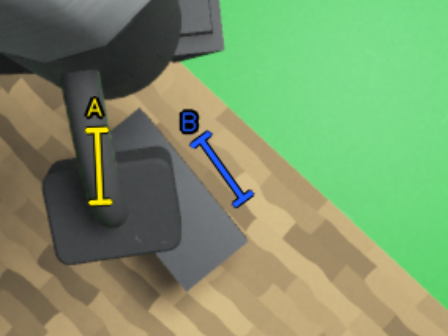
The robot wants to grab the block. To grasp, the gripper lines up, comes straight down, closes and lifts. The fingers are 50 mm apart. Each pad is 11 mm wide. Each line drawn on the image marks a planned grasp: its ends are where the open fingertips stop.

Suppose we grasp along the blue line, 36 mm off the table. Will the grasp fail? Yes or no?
Yes
